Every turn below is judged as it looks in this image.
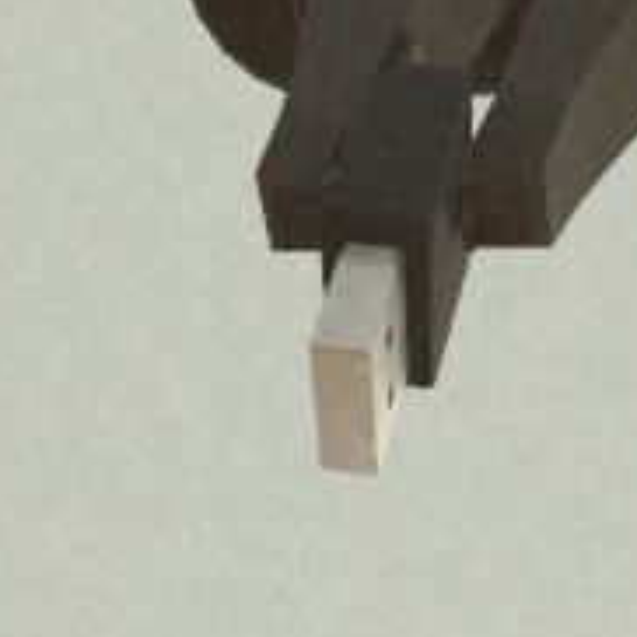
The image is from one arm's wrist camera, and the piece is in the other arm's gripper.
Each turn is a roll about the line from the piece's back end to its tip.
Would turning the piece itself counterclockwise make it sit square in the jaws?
Yes

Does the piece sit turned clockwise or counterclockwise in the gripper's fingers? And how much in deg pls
Clockwise, 9°

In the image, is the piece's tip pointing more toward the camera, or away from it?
Toward
